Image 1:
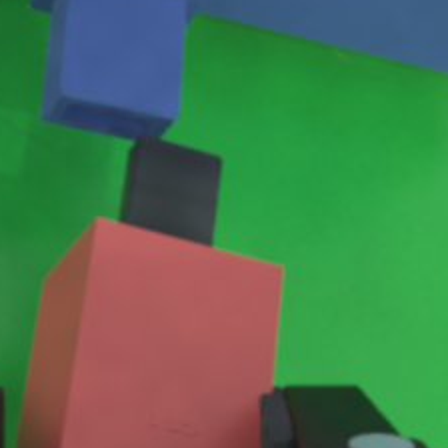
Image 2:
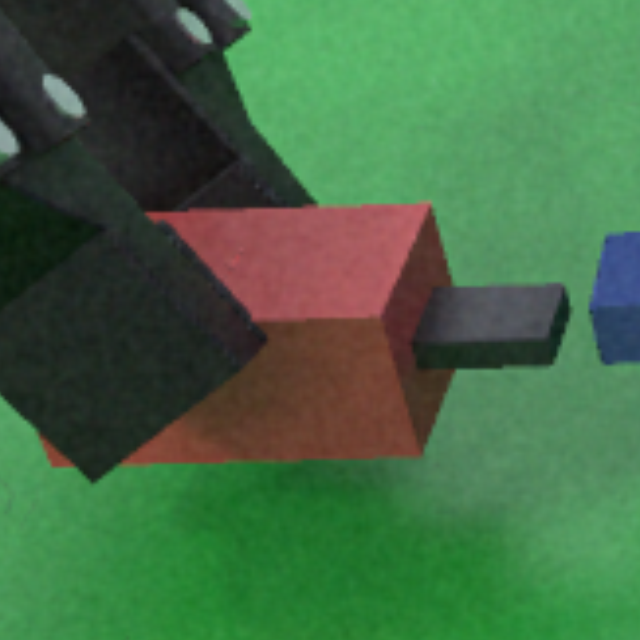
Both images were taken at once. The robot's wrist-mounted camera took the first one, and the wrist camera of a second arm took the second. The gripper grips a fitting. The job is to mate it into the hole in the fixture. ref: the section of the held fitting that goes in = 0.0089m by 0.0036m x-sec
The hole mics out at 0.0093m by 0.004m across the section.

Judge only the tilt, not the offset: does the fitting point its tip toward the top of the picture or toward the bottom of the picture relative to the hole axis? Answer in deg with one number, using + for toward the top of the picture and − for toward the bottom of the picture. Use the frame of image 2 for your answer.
-2
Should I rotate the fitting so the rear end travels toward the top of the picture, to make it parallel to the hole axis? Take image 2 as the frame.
no
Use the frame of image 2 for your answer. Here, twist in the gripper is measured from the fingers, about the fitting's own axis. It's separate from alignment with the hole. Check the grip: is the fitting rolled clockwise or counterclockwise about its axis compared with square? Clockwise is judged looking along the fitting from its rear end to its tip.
clockwise
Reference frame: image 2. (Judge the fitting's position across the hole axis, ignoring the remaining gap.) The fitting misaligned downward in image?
Yes
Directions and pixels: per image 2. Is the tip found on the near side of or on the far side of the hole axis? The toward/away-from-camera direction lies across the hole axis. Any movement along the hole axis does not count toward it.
near side
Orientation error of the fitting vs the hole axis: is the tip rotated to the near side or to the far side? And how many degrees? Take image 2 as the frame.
near side, 3 degrees
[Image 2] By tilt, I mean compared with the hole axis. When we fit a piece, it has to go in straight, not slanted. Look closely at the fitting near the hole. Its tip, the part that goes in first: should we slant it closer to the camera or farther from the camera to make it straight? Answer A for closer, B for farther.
B
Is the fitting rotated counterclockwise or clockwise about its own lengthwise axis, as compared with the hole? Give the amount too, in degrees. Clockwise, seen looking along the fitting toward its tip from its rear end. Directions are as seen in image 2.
clockwise, 1 degree
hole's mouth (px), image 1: (108, 121)
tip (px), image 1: (176, 152)
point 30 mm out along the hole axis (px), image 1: (84, 412)
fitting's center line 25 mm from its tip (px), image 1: (143, 392)
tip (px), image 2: (559, 324)
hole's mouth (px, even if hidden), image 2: (602, 298)
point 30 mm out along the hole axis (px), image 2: (303, 319)
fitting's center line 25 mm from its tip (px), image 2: (307, 331)
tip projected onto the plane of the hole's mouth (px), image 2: (589, 322)
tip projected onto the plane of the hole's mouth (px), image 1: (177, 125)
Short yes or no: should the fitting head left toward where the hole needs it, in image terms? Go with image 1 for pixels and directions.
Yes
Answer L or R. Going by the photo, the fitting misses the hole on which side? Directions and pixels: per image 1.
R
